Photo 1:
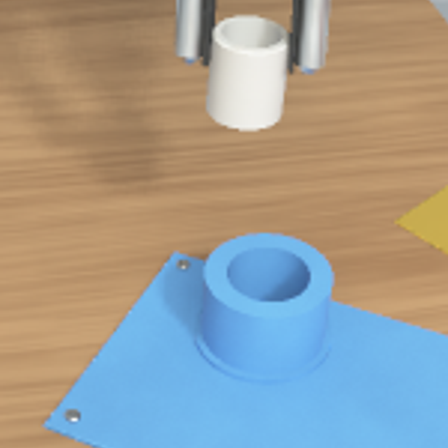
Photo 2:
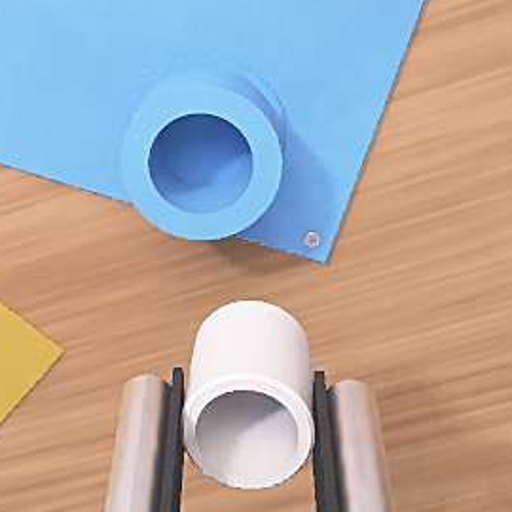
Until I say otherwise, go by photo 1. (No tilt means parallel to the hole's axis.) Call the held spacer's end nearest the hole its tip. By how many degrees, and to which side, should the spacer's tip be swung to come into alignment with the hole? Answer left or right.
2 degrees, right
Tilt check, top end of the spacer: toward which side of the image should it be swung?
Left
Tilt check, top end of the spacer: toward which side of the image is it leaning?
Right
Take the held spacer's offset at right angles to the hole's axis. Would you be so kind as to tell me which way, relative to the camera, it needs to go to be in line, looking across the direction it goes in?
Toward the camera
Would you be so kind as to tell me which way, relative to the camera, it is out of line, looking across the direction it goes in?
Away from the camera
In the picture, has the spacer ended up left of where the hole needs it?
Yes
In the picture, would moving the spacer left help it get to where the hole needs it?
No
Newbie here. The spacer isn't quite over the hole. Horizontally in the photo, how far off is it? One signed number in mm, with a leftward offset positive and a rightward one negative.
+9.9 mm
